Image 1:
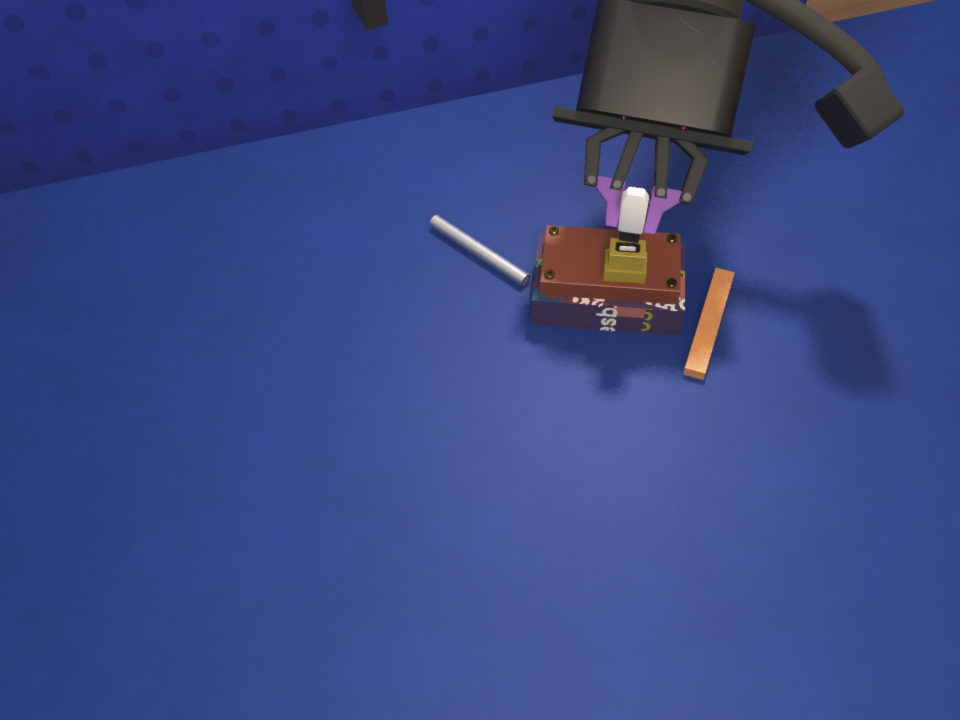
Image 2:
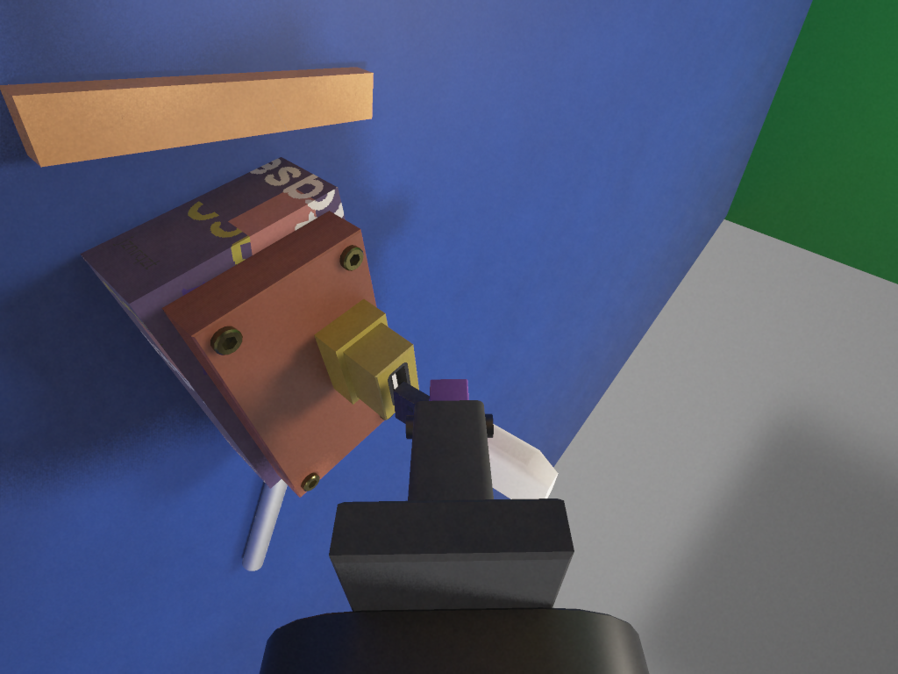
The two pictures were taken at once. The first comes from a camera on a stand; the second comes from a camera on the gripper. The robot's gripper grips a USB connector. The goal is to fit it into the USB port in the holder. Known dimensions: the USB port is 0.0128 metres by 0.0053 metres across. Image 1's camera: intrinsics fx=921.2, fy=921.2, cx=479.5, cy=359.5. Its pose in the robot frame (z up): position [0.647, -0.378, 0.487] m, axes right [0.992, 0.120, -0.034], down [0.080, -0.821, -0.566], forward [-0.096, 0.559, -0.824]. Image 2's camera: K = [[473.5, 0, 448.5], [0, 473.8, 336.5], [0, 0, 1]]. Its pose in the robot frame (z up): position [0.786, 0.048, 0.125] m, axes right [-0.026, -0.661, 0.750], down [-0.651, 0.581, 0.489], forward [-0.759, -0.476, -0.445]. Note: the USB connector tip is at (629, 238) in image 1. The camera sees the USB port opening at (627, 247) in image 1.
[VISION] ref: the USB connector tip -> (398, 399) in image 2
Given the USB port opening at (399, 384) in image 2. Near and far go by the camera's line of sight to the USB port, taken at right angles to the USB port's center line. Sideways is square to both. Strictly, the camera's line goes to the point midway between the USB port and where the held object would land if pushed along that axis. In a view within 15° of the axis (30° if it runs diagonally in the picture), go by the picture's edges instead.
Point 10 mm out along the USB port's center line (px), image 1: (629, 236)
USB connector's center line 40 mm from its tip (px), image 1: (635, 197)
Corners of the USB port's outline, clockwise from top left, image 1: (617, 243), (638, 244), (638, 251), (617, 250)
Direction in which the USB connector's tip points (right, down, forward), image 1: [0.05, 0.47, 0.88]
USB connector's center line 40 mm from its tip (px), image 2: (528, 477)
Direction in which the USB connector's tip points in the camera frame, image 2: [-0.82, -0.42, 0.38]
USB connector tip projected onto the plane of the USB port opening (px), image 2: (390, 392)
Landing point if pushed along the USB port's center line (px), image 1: (628, 242)
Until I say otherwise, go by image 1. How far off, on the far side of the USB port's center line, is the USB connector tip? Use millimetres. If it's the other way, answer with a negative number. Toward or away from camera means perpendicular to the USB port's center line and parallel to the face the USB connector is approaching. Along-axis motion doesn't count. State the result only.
3.8
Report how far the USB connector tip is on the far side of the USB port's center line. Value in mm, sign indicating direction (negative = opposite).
3.8
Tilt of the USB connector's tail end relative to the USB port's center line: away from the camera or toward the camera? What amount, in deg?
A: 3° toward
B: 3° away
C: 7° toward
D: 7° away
C
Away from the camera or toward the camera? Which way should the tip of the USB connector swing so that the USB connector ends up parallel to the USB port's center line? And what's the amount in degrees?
Toward, 7°
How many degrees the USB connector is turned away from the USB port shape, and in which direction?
6° clockwise
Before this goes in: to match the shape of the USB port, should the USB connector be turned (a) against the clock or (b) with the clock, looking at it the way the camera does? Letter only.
a
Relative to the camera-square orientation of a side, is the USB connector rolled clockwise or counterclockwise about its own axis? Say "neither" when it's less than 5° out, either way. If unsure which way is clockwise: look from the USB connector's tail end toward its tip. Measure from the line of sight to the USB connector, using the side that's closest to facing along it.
neither
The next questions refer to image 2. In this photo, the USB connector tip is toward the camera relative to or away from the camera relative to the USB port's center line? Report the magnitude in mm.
Toward, 1.7 mm
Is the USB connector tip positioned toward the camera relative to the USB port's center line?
Yes
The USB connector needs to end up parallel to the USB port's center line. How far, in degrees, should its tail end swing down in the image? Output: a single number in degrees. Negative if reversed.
6
